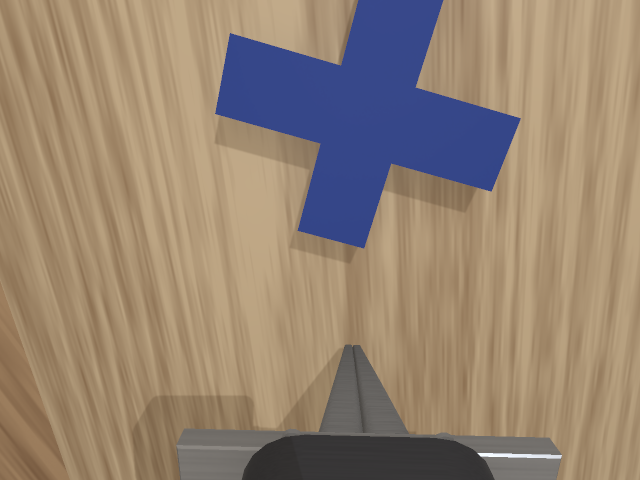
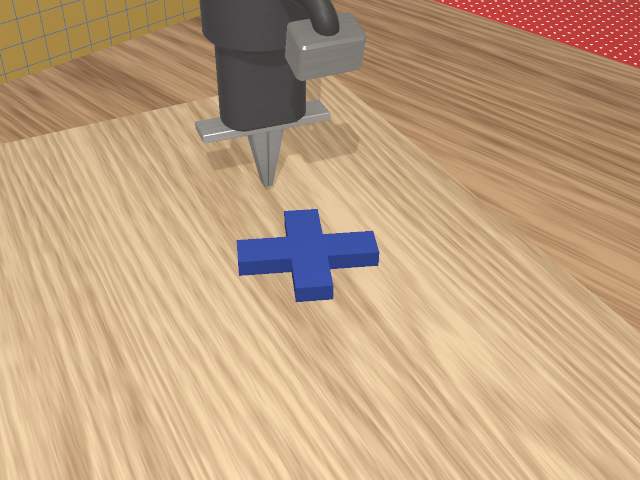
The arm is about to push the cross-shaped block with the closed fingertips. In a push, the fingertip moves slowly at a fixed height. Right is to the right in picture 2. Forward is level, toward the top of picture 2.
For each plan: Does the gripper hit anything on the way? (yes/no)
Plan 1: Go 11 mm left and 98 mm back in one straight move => yes
